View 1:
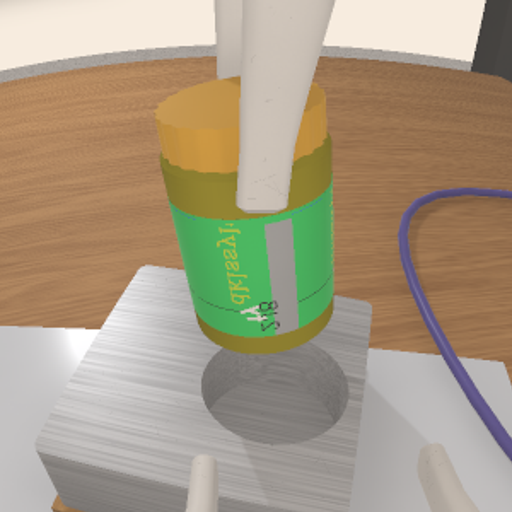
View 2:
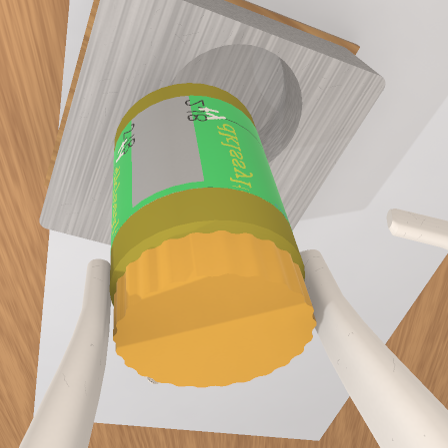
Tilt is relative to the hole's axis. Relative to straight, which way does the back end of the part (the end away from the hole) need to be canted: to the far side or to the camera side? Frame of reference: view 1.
Far side
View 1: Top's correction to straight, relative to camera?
2° away from the camera.
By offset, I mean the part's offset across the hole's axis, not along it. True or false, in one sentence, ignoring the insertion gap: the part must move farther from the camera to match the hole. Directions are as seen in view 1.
False, it must not move farther from the camera.
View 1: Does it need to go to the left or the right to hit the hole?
right
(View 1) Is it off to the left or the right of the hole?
left
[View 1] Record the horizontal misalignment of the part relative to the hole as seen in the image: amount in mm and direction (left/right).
6 mm left
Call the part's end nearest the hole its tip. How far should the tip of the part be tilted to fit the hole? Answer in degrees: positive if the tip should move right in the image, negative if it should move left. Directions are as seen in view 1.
-8°
